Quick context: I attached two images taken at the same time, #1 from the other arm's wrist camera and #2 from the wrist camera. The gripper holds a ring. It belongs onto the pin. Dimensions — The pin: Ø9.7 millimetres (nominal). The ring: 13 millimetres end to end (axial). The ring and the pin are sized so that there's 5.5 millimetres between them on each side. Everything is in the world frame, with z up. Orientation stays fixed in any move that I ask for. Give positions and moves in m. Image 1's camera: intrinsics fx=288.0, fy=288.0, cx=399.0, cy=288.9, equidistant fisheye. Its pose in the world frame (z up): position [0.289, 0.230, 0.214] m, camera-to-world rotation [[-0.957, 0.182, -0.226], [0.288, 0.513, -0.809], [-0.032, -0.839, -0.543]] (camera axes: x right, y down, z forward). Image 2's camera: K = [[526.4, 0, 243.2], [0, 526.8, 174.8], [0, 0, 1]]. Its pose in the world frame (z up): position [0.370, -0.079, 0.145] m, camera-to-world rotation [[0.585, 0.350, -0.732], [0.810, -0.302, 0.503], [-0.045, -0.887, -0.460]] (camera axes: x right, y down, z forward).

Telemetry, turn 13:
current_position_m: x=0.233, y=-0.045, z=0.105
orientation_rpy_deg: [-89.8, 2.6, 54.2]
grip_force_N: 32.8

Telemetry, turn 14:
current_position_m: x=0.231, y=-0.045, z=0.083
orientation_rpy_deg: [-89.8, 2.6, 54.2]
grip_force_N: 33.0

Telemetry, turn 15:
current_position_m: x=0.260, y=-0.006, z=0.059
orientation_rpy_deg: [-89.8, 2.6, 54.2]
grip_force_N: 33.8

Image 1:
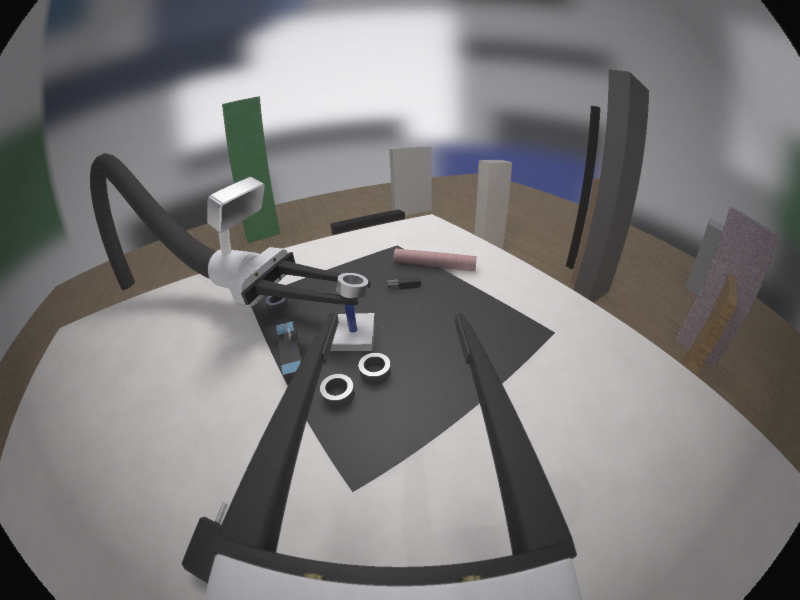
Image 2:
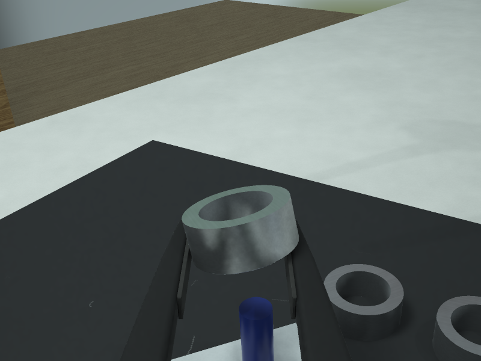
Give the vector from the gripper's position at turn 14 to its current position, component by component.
x=0.029, y=0.039, z=-0.024
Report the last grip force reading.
33.8 N
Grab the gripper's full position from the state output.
x=0.260, y=-0.006, z=0.059
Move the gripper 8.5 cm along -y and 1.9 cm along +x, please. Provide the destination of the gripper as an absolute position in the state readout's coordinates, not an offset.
x=0.279, y=-0.091, z=0.059
